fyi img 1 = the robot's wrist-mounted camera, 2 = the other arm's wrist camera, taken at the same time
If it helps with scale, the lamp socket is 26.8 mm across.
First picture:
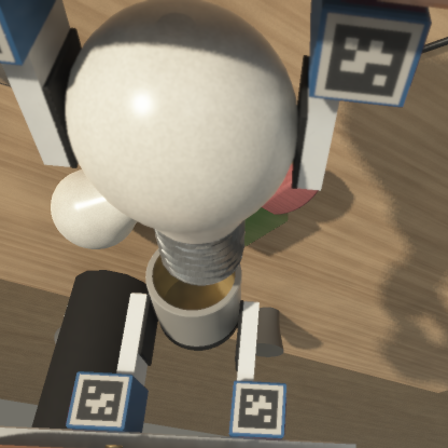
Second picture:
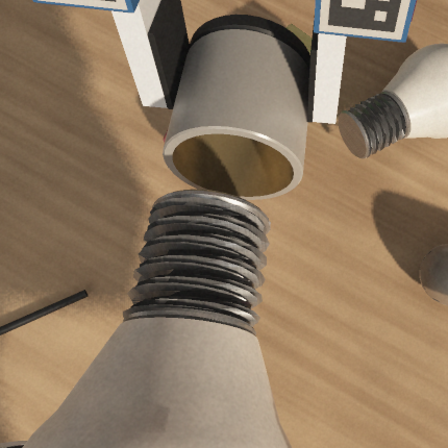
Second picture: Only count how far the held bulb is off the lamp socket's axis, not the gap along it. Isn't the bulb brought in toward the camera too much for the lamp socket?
No

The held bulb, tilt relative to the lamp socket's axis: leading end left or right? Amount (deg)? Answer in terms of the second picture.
0°

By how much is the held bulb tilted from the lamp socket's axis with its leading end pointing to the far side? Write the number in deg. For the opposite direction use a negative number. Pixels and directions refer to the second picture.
1
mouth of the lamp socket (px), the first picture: (194, 273)
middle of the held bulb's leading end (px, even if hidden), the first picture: (203, 250)
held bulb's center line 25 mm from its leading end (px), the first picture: (197, 204)
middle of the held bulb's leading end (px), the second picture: (213, 216)
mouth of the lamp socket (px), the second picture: (234, 168)
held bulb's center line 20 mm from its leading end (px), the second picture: (196, 305)
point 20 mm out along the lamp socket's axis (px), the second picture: (220, 251)
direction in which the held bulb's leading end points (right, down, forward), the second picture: [0.03, -0.88, 0.48]
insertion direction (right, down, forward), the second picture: [0.03, -0.88, 0.47]
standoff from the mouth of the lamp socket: 11.0 mm
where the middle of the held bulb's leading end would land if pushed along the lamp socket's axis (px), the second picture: (221, 172)
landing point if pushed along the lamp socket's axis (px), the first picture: (205, 267)

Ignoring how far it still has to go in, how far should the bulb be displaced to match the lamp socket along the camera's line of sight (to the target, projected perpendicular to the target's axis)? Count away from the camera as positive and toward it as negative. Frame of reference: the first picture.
-1.6 mm

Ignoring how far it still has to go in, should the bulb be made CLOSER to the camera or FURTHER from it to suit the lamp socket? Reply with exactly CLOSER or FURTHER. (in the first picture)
CLOSER
